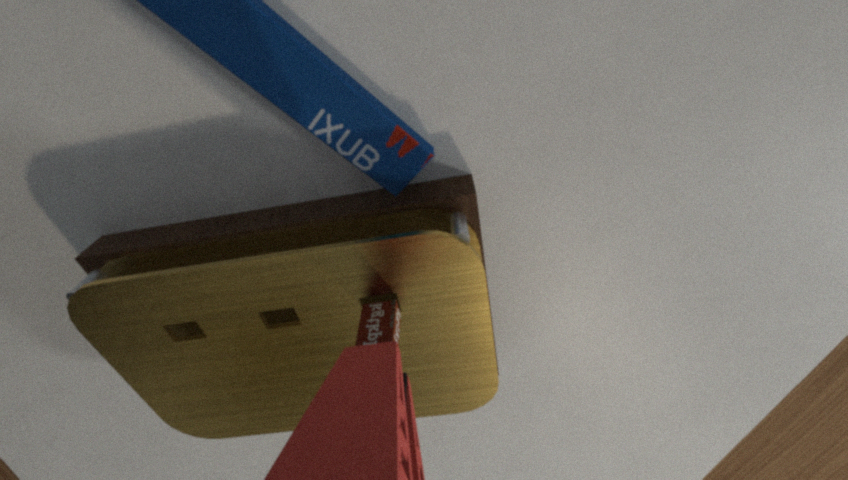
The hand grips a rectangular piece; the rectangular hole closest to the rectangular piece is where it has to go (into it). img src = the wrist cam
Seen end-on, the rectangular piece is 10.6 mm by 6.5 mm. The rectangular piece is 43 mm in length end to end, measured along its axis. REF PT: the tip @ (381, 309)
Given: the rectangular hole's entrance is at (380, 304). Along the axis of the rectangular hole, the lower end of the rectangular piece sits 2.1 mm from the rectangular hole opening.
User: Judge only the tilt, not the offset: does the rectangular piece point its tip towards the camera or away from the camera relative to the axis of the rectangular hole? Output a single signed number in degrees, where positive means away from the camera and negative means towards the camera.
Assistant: 0
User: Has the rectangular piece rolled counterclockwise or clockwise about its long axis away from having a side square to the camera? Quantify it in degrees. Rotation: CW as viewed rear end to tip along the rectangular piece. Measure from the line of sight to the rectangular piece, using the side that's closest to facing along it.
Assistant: counterclockwise, 19°
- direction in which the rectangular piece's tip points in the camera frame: [0.00, -0.56, 0.83]
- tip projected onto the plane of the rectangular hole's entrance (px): (382, 304)
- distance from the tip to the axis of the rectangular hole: 0.7 mm
